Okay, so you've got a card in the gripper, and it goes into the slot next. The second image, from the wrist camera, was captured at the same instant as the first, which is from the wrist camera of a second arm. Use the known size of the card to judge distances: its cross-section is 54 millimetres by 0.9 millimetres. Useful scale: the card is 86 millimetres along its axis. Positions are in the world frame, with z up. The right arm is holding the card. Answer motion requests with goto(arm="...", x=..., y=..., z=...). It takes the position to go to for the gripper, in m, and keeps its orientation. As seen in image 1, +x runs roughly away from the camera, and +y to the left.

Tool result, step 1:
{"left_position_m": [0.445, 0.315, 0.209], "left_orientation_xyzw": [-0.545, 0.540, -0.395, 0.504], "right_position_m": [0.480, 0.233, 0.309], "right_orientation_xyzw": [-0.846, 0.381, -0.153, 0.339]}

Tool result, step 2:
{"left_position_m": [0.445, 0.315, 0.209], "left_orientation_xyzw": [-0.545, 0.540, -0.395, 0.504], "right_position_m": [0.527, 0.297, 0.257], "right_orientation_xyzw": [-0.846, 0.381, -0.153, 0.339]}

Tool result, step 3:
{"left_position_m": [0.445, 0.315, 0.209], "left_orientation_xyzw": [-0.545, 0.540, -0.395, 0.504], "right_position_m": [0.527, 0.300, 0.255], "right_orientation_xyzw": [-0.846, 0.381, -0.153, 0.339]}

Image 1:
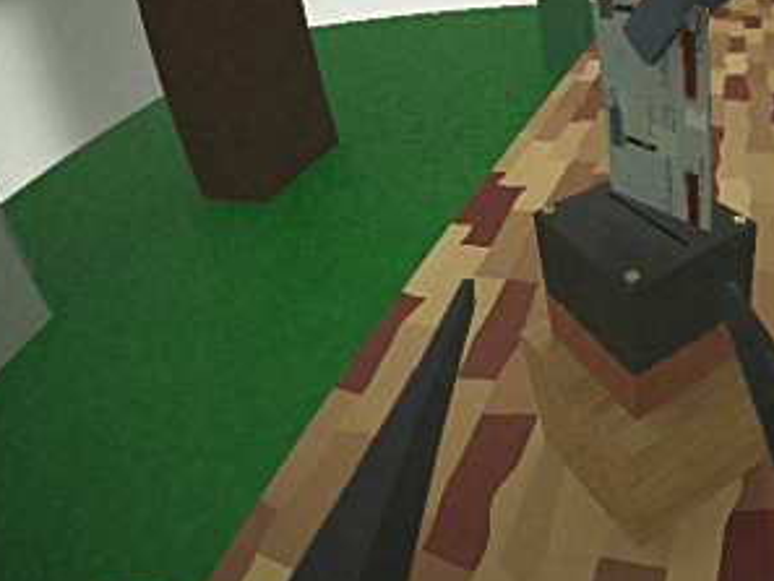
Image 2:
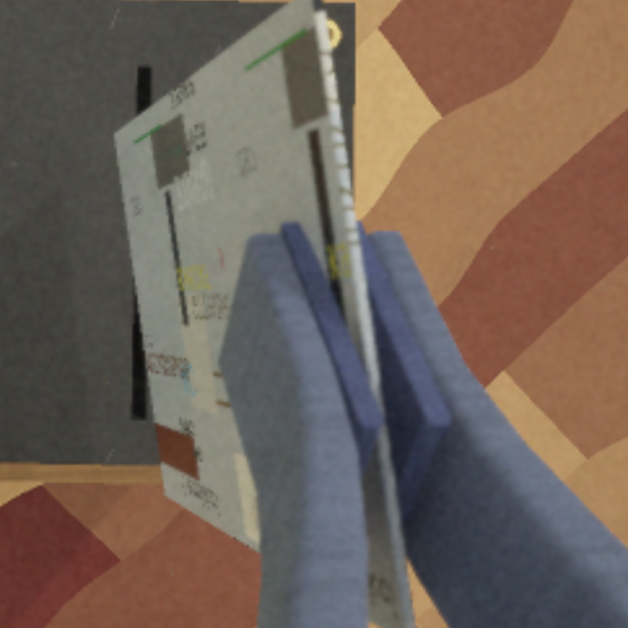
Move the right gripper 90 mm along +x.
goto(arm="right", x=0.617, y=0.300, z=0.255)
